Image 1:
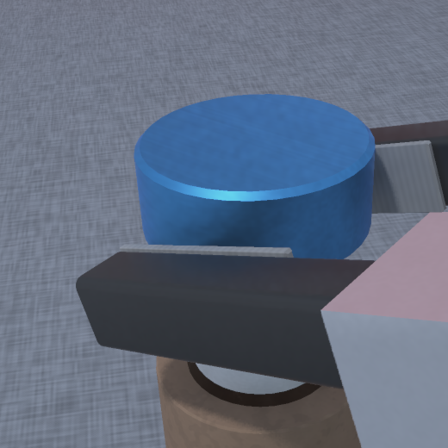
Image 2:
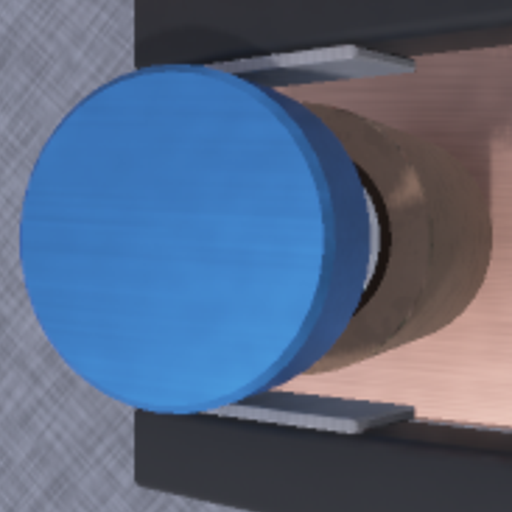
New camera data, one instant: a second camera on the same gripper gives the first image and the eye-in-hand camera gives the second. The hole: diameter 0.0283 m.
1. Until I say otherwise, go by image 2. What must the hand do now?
It's lined up and straight, so slide it straight in.
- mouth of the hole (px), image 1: (260, 354)
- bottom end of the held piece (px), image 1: (259, 347)
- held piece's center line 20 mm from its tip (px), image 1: (256, 260)
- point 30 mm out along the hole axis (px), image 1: (255, 220)
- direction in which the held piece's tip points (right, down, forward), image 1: [0.07, 0.85, 0.52]
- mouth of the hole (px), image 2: (298, 238)
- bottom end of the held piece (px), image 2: (294, 238)
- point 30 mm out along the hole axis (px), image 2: (219, 238)
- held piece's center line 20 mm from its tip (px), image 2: (244, 238)
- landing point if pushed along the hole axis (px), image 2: (298, 238)
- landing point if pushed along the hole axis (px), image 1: (260, 354)
